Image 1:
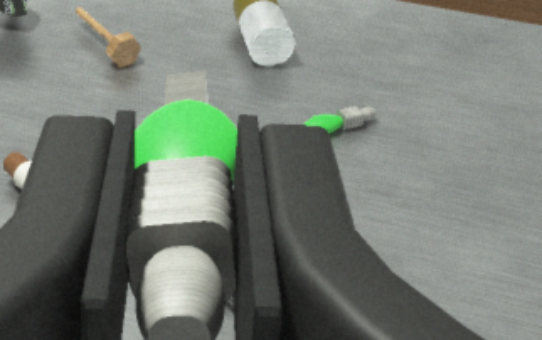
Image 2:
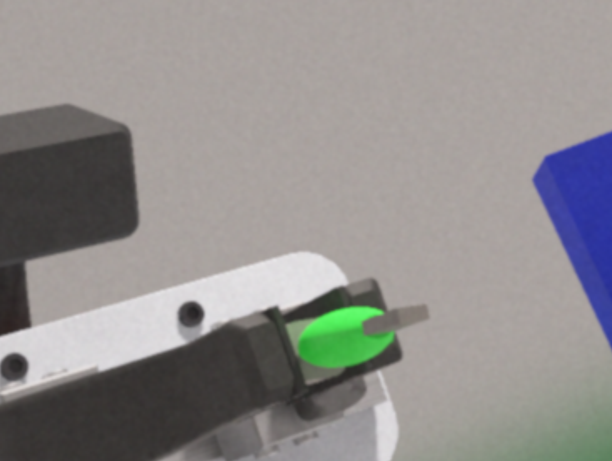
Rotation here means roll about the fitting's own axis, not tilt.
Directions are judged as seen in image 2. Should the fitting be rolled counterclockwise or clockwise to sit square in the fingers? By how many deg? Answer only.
Counterclockwise, 8.3°

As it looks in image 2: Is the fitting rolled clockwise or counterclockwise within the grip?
Clockwise

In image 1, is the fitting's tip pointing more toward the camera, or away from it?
Away
